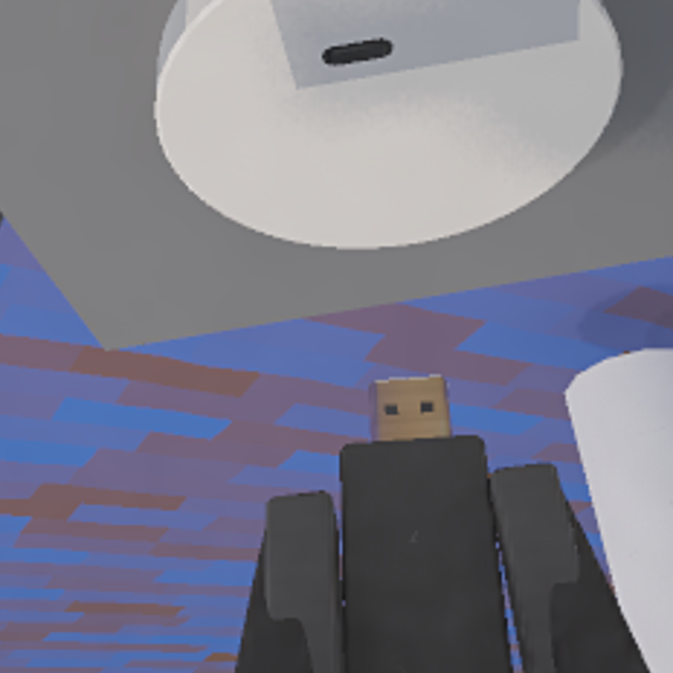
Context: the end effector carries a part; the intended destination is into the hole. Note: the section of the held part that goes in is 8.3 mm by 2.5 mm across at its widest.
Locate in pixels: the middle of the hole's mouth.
x=357, y=52
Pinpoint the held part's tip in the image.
x=407, y=381
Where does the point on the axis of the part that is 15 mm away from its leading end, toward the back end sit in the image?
x=418, y=534
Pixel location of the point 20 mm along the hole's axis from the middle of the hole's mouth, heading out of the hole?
x=374, y=173
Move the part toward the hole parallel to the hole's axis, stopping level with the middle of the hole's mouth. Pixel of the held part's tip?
x=366, y=90
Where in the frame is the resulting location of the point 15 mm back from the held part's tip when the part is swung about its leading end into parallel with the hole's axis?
x=428, y=531
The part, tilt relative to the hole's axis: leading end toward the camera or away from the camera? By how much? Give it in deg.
toward, 3 degrees
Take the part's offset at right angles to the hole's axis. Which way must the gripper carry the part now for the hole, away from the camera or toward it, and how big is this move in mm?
Toward the camera, 7.5 mm.
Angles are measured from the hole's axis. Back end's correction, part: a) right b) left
a
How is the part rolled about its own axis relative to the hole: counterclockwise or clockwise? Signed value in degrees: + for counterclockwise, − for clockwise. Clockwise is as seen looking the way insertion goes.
-4
